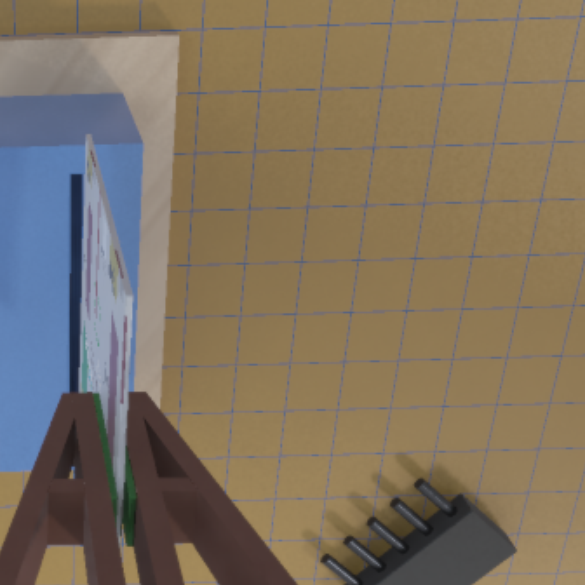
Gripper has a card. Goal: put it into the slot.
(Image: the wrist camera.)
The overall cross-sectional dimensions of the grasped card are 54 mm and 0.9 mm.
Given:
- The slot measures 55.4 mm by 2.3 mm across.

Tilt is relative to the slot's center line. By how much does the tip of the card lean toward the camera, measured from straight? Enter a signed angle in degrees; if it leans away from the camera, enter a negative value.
-3°

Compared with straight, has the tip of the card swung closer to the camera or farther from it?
farther

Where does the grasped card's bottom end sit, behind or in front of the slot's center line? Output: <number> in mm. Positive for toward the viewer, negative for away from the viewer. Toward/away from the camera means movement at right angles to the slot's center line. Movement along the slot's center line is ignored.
10.8

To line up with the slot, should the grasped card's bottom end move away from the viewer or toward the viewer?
away

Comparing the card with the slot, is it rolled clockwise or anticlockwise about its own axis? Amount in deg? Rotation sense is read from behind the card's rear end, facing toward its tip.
1° clockwise

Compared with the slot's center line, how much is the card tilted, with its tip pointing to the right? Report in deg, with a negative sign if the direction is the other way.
1

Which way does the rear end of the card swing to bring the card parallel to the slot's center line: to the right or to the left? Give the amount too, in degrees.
1° right
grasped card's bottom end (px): [84, 277]
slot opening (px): [75, 308]
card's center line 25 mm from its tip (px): [91, 324]
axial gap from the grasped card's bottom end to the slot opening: 10.9 mm
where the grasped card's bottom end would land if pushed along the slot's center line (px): [80, 256]
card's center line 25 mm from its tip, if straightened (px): [94, 332]
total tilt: 4°
